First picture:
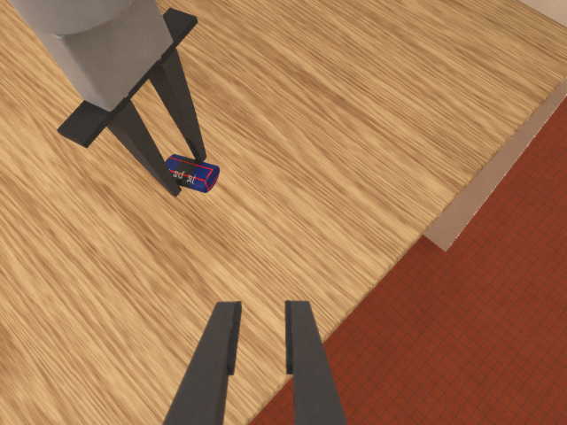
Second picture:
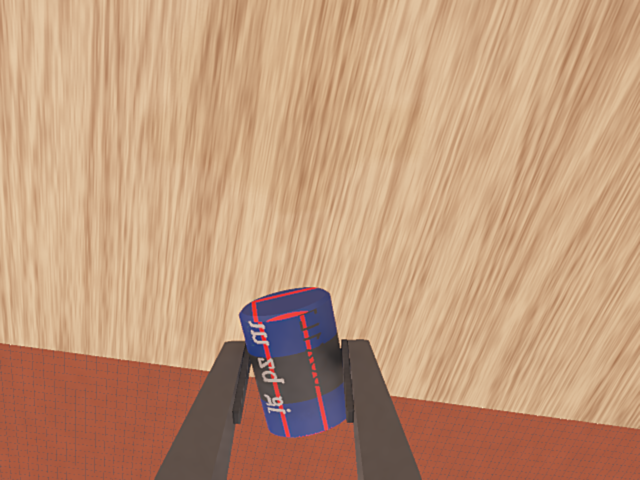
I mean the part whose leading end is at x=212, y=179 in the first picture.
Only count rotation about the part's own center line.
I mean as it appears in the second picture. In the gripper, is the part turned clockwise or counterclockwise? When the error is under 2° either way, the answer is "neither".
counterclockwise

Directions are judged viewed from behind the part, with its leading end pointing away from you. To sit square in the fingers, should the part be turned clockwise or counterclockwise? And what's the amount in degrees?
9° clockwise
